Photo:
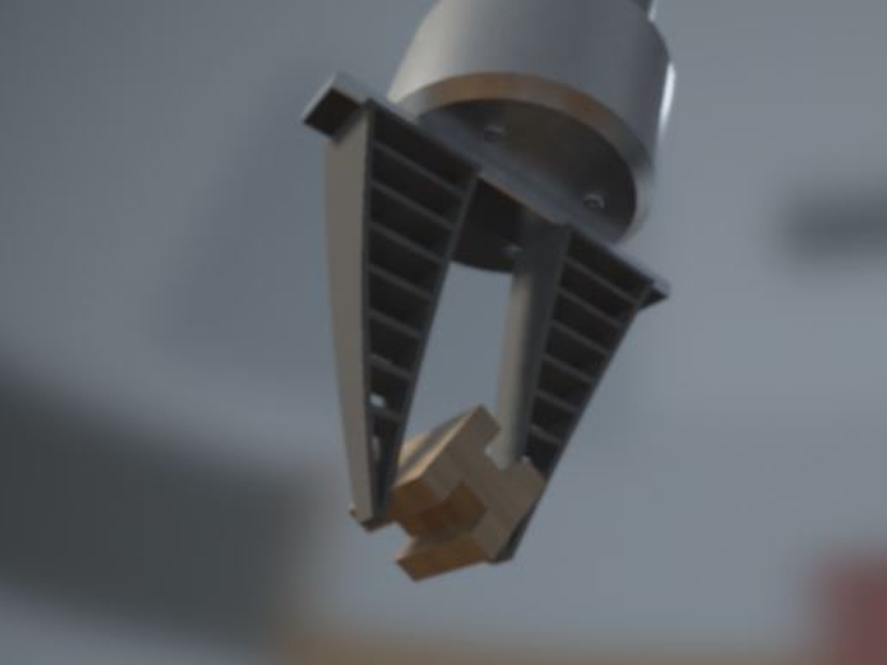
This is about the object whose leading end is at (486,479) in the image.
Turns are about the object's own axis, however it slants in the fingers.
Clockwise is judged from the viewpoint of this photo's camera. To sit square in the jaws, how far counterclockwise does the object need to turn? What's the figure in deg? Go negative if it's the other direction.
30
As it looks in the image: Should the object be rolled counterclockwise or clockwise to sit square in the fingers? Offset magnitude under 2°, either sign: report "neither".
counterclockwise
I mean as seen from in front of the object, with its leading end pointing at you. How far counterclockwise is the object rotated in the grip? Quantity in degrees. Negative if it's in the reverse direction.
-30
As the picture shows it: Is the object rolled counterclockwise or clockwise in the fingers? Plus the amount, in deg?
30° clockwise
